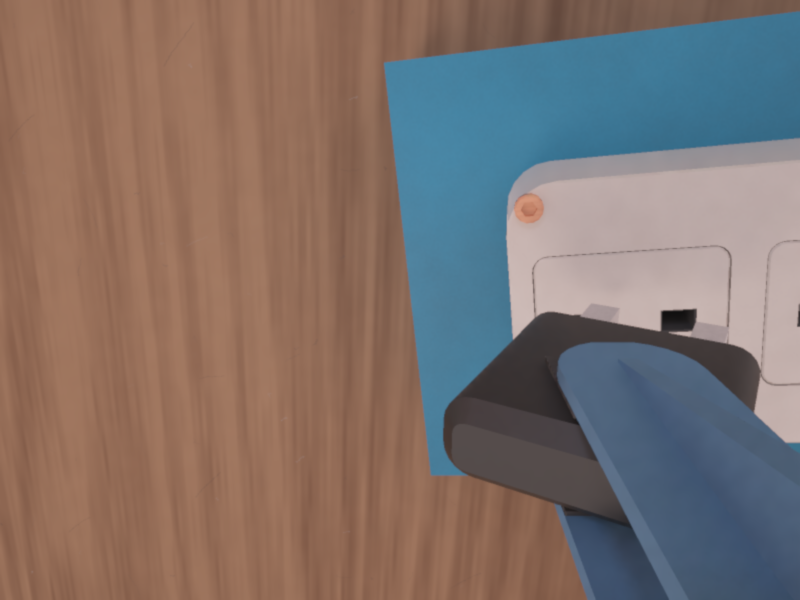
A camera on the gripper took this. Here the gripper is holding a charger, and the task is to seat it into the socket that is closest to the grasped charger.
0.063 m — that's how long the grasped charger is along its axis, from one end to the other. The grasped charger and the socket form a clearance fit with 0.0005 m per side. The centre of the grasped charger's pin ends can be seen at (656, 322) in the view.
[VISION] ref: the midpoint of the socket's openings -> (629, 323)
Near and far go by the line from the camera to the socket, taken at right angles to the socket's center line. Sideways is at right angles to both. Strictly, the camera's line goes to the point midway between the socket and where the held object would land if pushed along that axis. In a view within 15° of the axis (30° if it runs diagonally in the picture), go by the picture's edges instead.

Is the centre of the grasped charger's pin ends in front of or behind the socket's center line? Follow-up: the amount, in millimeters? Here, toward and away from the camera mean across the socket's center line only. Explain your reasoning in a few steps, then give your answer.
Tip at (656, 322), socket at (629, 323)
Gap along the axis ≈ 13.6 mm
Pushed straight in, it lands at (644, 301)
Its miss has a component of 13.6 px toward the viewer
Scale that way ≈ 3.96 px/mm
Offset = 13.6 / 3.96 = 3.4 mm
Answer: 3.4 mm in front
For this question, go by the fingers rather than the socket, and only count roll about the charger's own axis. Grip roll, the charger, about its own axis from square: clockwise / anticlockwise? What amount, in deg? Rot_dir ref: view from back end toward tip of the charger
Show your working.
Across its tip, its midline runs from (591, 310) to (728, 335)
Square in the fingers, that would run from (590, 311) to (728, 334)
So it's rolled about 1° clockwise
Answer: 1° clockwise
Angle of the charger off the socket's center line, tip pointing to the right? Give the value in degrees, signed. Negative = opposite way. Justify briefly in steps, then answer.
Tip at (656, 322)
50 mm back along its center line: (594, 433)
If it were straight, that would be at (724, 444)
The difference has a component of 112.7 px to the left
At about 6.82 px/mm, that's 112.7 / 6.82 = 16.5 mm
Its back end leans asin(16.5 / 50) = 19° that way, so its tip points to the right
Answer: +19
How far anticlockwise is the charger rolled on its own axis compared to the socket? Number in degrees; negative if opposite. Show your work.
Across its tip, its midline runs from (591, 310) to (728, 335)
Matched to the socket, that would run from (590, 317) to (728, 328)
So it's rolled about 6° clockwise
Answer: -6
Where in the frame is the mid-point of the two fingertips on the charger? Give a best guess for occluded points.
(605, 400)
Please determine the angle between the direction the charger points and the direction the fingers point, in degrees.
30
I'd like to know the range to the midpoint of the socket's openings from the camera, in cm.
17.0 cm
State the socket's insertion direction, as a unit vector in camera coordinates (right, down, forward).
[0.15, -0.33, 0.93]
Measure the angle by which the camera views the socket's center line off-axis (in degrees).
23
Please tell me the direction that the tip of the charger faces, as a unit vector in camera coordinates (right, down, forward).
[0.50, -0.32, 0.80]
